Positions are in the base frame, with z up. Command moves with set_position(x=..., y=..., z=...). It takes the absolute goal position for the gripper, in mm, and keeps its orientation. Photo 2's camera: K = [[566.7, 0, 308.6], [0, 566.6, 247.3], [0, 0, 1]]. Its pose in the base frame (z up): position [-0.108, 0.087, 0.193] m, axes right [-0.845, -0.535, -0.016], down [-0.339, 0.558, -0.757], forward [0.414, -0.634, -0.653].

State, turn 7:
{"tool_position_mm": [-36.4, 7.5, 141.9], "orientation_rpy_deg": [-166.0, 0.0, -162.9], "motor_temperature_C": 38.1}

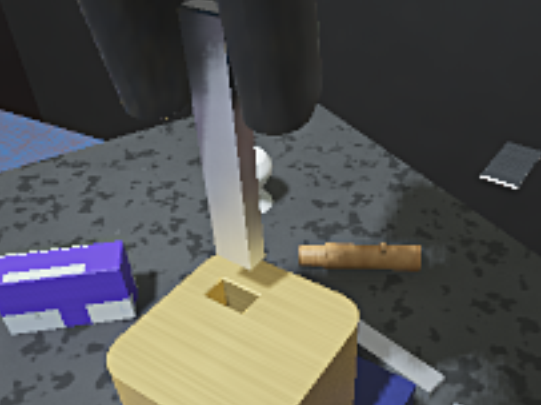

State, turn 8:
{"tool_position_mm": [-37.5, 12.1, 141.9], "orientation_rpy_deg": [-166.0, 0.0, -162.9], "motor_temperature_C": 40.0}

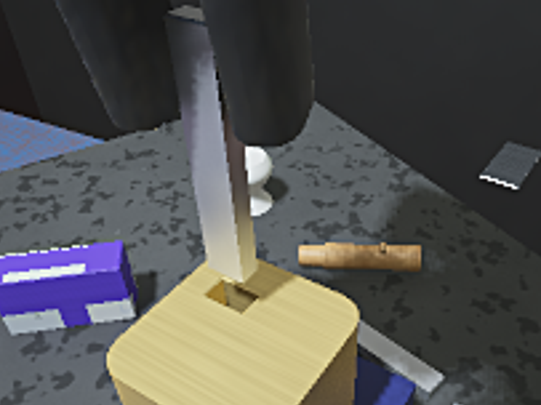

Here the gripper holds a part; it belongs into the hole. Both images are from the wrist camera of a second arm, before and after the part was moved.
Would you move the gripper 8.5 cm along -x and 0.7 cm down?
set_position(x=-122.5, y=12.1, z=134.9)

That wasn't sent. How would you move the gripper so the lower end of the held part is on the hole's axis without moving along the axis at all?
set_position(x=-35.7, y=11.9, z=141.9)
